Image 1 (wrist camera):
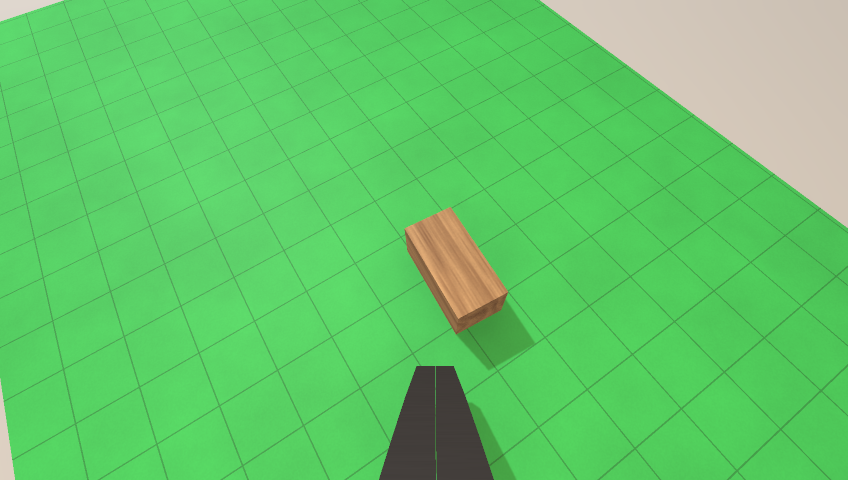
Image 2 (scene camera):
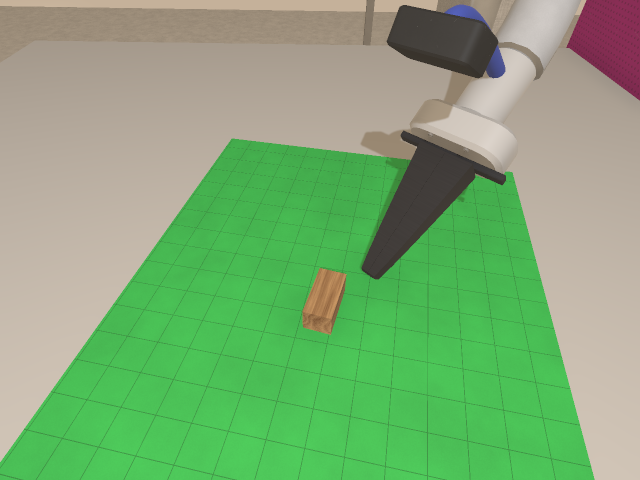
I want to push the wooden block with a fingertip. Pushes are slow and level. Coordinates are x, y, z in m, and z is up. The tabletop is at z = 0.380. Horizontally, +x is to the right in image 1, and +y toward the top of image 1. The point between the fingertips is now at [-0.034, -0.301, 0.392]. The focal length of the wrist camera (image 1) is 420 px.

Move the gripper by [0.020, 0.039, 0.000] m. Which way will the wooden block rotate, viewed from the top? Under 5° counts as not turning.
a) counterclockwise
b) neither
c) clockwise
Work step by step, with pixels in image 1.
The push goes from [435, 377] to [479, 285].
In image 1, it goes mostly up.
The center of mass is at [453, 269].
The push's line passes right of the center of mass.
Pushing up, right of the center of mass, turns it counterclockwise.
Answer: a
